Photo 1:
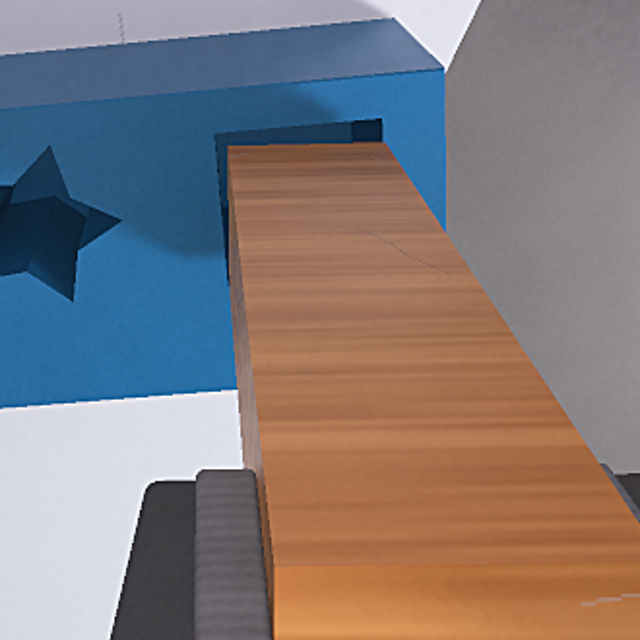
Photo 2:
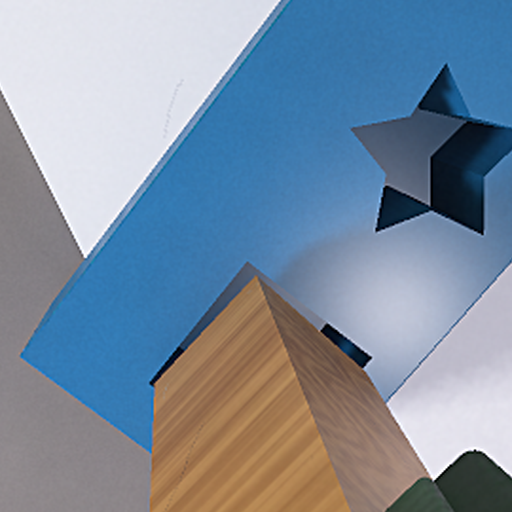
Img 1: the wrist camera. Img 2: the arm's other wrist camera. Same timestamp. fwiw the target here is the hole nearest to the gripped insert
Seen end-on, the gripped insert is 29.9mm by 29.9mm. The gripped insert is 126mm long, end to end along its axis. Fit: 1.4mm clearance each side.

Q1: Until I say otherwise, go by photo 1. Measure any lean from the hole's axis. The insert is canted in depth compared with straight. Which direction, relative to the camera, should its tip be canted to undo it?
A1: Toward the camera
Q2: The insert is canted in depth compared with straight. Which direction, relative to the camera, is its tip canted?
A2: Away from the camera
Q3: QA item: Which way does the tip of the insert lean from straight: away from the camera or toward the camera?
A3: The tip leans 2° away from the camera.
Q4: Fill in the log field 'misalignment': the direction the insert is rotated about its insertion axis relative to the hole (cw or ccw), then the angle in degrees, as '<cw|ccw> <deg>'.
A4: cw 4
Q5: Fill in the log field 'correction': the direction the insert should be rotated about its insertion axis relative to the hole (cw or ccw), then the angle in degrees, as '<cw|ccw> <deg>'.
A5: ccw 4
